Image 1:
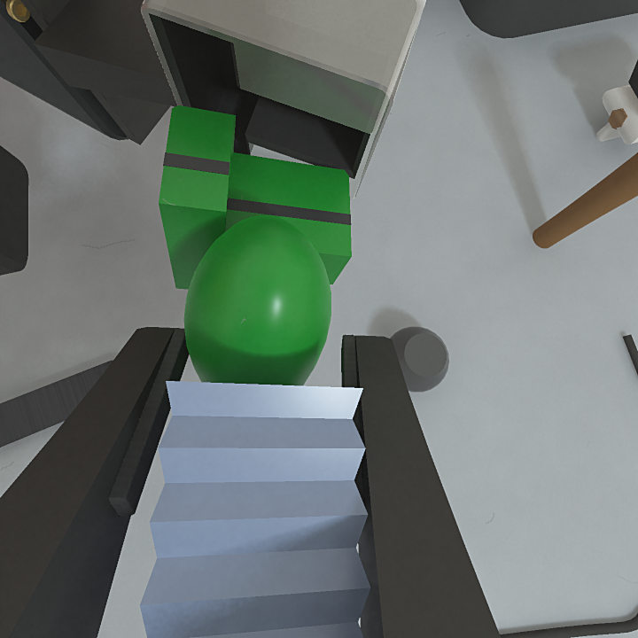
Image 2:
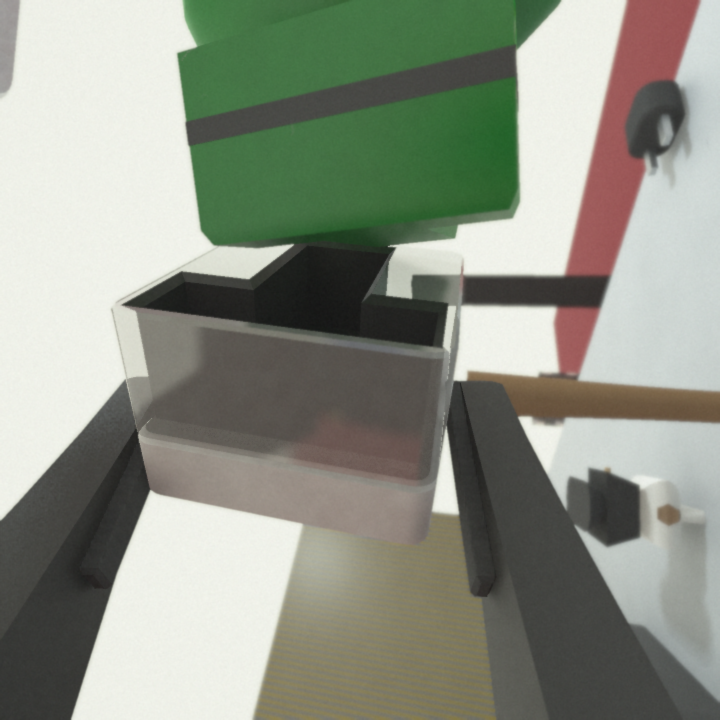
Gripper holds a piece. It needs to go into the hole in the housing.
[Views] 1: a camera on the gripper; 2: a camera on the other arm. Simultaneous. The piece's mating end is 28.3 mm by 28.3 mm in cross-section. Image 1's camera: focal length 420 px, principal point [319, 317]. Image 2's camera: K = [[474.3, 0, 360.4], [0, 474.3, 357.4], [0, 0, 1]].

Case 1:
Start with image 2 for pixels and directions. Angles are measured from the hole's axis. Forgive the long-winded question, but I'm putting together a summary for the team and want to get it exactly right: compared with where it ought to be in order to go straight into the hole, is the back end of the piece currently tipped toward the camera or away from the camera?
Away
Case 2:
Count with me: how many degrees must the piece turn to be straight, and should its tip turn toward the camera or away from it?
19 degrees, away from the camera.
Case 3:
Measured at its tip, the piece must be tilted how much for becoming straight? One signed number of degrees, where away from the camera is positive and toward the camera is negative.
+19°
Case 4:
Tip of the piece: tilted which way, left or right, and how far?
7° to the right
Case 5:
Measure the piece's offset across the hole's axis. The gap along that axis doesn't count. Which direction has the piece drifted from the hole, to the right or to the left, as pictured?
It has drifted to the right.
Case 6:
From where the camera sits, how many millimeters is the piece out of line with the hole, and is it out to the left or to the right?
7.7 mm, to the right
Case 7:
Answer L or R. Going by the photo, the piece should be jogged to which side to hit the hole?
L
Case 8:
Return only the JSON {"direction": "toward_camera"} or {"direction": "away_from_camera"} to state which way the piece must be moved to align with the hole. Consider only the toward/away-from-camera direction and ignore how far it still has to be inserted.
{"direction": "away_from_camera"}
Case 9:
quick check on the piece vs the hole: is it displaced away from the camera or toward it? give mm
toward the camera, 1.7 mm
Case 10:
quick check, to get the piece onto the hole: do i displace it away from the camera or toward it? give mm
away from the camera, 1.7 mm
